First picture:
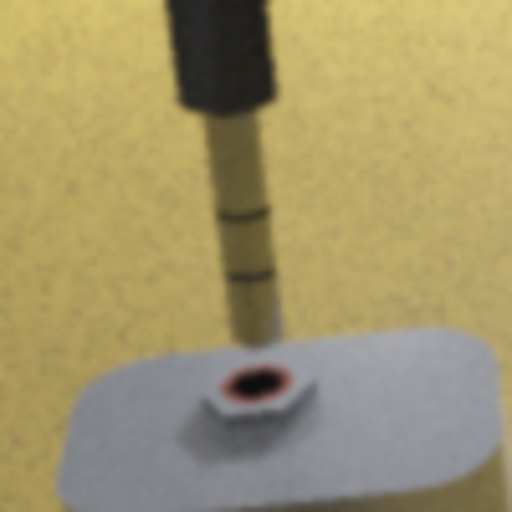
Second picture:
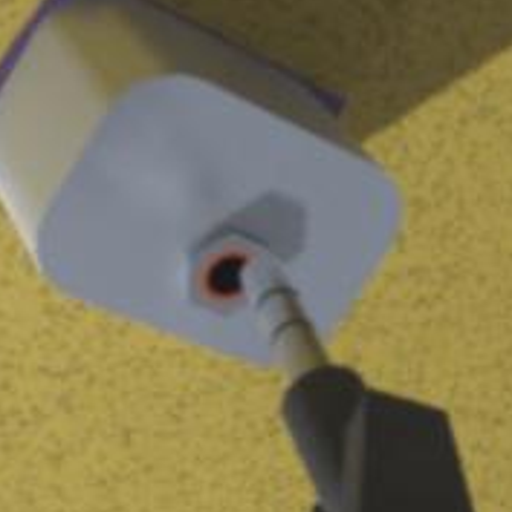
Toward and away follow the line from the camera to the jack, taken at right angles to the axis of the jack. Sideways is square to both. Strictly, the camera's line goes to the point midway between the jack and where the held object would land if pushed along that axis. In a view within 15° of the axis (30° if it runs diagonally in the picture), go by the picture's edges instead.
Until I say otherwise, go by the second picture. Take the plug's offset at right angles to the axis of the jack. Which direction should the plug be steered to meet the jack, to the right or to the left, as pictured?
It should be steered to the left.
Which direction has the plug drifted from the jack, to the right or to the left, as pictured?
It has drifted to the right.
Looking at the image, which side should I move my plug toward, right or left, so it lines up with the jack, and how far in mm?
Left, 4 mm
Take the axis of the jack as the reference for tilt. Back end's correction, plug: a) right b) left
a
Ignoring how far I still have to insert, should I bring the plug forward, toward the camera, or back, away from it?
I should bring it back.
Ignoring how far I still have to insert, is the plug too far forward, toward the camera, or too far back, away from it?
It's too far forward.
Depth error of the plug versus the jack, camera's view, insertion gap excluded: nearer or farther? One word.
nearer
